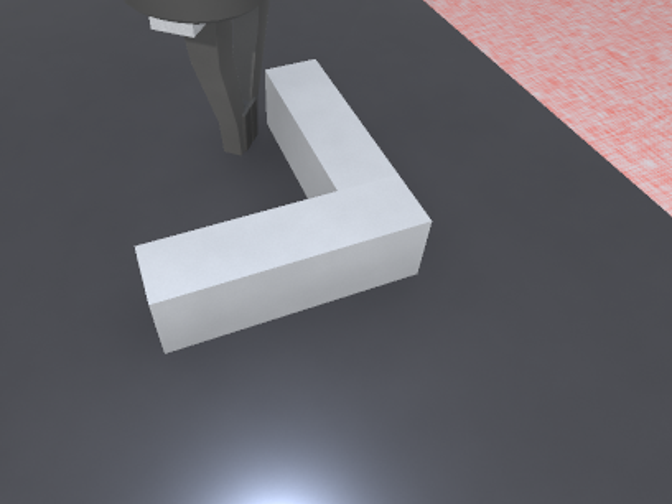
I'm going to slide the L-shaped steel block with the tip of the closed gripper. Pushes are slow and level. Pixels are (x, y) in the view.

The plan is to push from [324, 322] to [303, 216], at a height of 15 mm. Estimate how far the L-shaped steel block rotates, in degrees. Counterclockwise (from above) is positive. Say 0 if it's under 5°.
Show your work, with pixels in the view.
In the view, it goes mostly up.
The center of mass is at [304, 203].
The push's line passes through the center of mass.
Pushing up, through the center of mass, slides it with almost no turn.
Answer: 0
